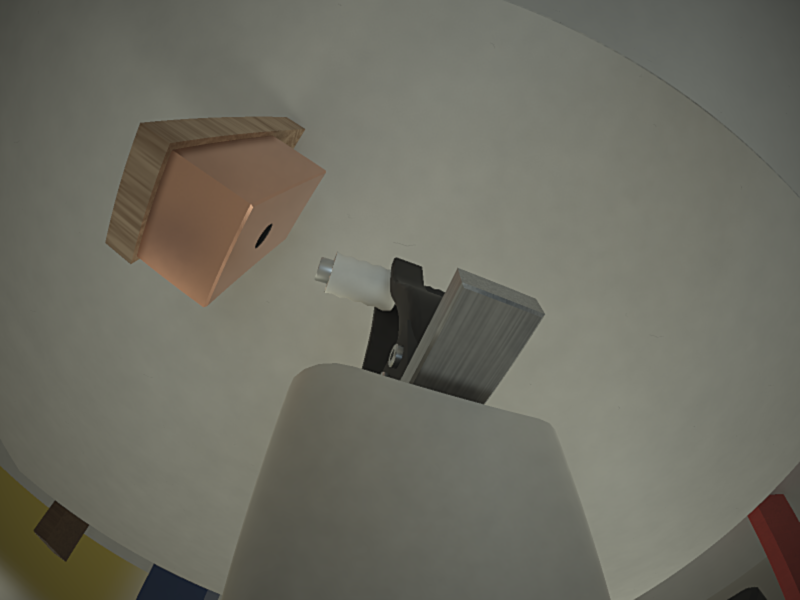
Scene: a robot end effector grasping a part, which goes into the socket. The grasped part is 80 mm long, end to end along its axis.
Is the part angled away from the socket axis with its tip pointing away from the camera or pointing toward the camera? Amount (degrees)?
Toward, 2 deg
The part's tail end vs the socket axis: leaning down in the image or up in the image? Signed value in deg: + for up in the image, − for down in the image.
17
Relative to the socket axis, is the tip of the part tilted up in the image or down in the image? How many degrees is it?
Down, 17 deg
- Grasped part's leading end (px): (317, 268)
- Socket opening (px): (263, 236)
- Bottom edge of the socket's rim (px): (255, 247)
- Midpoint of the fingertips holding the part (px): (397, 286)
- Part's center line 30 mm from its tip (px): (388, 290)
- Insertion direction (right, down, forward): [-0.81, -0.56, -0.19]
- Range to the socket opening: 15.5 cm
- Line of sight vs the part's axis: 90 deg
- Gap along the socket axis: 26 mm
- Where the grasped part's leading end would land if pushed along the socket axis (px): (265, 232)
